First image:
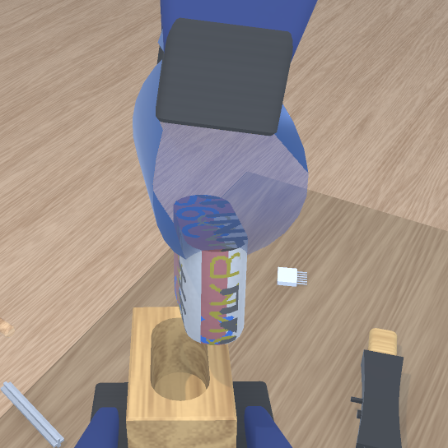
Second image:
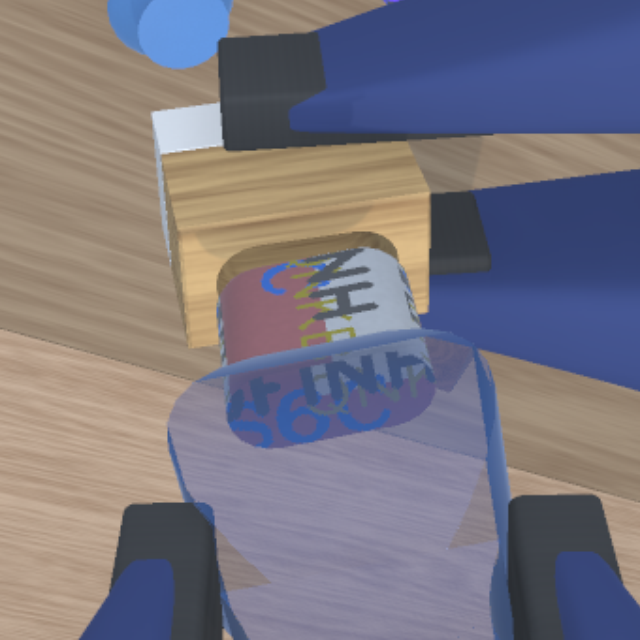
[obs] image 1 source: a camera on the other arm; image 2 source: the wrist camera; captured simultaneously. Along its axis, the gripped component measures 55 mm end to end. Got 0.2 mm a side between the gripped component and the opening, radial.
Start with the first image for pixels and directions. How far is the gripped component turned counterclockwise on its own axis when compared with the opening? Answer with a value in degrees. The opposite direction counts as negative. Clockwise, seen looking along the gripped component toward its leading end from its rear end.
+8
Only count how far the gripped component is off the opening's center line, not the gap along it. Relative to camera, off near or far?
Far
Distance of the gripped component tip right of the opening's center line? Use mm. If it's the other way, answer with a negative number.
+4.8
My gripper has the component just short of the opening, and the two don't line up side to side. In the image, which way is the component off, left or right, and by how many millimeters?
Right, 4.8 mm
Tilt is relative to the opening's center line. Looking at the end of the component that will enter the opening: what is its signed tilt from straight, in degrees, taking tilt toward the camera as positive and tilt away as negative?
5°
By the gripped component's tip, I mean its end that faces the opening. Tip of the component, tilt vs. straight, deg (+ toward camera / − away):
5°
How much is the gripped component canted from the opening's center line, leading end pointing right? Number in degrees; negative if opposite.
-1
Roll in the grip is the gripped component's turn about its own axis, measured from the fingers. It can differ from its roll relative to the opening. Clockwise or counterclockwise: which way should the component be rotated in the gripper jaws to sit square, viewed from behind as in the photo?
Clockwise
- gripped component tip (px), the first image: (207, 310)
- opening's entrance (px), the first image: (179, 356)
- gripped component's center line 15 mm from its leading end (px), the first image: (208, 230)
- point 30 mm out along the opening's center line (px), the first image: (175, 205)
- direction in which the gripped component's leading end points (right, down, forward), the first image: [0.04, 0.90, 0.43]
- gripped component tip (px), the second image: (311, 291)
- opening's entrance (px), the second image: (307, 273)
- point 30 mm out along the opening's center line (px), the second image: (372, 470)
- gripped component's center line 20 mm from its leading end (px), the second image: (335, 425)
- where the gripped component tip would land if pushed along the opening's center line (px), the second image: (294, 241)
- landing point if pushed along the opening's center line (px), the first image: (207, 350)
